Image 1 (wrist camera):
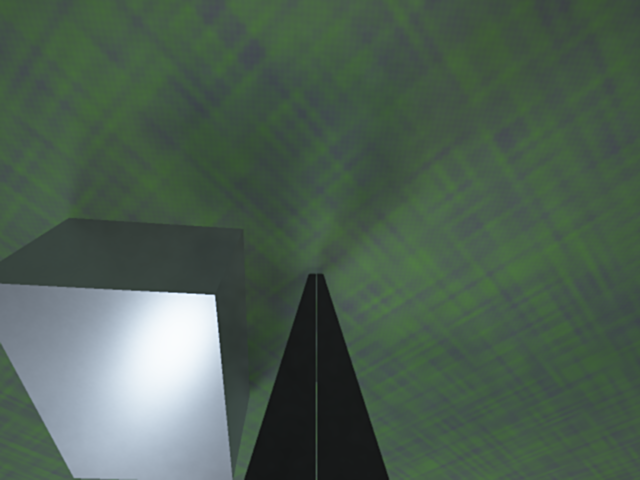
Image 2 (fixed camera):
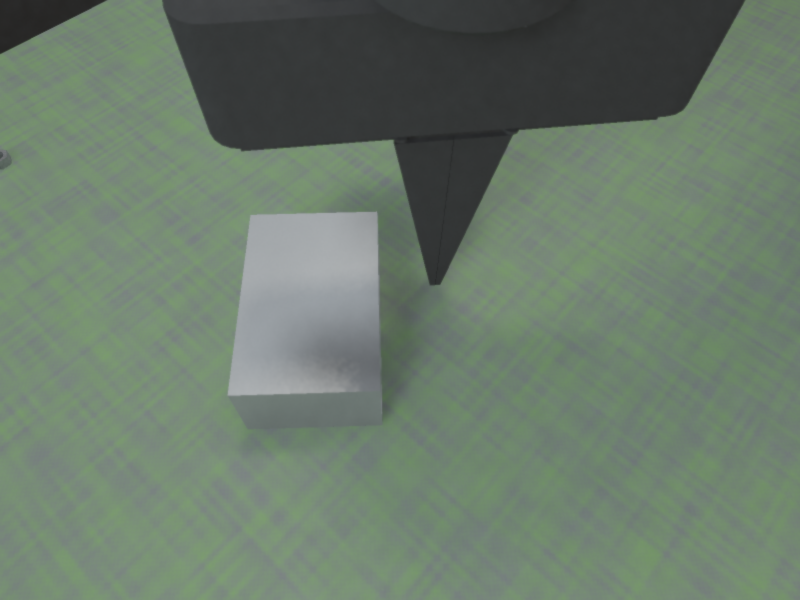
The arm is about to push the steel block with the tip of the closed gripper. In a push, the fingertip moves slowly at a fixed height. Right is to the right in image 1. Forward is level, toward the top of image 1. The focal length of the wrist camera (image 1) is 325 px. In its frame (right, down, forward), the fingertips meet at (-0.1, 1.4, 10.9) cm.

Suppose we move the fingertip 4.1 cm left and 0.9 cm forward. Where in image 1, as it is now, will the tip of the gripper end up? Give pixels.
(188, 261)

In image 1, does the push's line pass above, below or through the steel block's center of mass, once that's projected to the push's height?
Above it

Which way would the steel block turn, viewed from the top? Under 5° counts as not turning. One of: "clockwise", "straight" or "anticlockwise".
anticlockwise

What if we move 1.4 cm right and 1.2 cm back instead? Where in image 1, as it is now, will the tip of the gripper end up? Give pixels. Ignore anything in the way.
(354, 309)
